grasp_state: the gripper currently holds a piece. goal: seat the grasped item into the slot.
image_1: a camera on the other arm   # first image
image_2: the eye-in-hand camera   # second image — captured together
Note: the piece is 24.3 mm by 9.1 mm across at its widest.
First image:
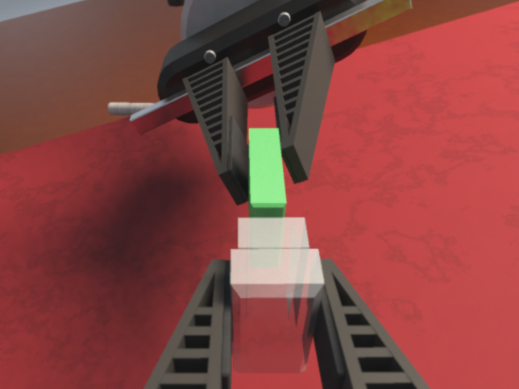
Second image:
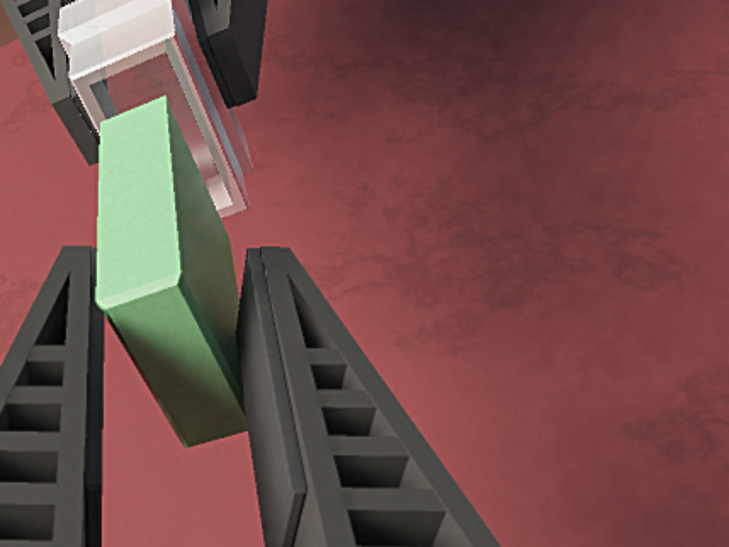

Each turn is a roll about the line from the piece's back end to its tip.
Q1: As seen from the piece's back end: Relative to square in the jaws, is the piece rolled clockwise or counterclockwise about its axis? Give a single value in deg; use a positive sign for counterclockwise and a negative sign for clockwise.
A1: 25
